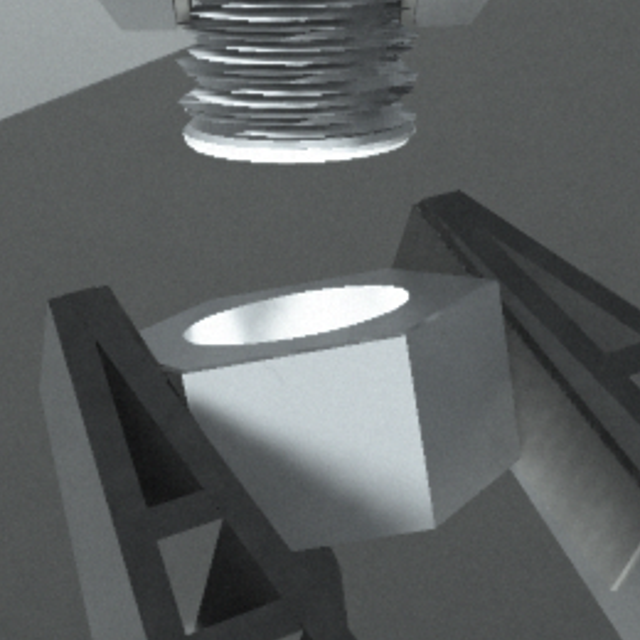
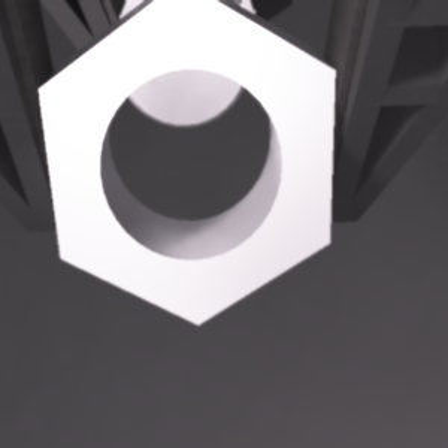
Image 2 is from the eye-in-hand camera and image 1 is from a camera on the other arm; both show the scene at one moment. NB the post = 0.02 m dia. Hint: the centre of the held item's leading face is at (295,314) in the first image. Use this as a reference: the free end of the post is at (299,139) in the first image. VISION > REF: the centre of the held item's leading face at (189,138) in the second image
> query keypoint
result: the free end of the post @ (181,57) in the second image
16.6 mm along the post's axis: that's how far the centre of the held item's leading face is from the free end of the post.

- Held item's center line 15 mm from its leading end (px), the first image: (323,469)
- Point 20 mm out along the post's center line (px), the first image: (302,368)
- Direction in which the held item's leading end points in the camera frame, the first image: [-0.18, -0.93, -0.33]
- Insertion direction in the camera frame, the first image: [-0.02, -0.90, -0.44]
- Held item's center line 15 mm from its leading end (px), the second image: (190,165)
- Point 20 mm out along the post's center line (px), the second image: (169,110)
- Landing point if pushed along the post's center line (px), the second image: (198,93)
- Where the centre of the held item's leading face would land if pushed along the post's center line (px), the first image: (292,128)
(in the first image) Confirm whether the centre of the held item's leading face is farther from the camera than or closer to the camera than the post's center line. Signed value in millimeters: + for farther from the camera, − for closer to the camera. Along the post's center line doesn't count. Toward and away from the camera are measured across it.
5.1
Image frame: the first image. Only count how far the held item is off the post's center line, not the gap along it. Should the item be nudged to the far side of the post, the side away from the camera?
No
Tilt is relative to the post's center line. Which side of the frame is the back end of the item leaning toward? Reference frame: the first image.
Right
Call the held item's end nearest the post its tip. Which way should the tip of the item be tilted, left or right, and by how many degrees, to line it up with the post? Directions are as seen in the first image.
Right, 9 degrees
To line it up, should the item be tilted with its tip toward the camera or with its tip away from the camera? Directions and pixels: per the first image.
Tilt it 6° with its tip toward the camera.
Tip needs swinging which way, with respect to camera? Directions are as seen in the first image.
Toward the camera.
